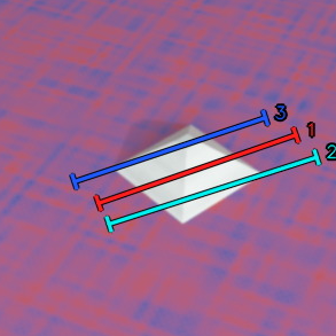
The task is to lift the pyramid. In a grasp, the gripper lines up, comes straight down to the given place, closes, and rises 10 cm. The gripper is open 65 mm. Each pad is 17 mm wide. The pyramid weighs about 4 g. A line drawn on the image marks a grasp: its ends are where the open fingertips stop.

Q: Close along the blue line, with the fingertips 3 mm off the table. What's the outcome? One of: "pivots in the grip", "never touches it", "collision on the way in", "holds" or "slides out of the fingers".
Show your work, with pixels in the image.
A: Open fingertips: [74, 181] and [265, 117]
Way in: clear.
The fingers overlap it by 9 mm from their tips.
They meet a corner or a slope.
That's too steep for friction to hold.
Answer: slides out of the fingers
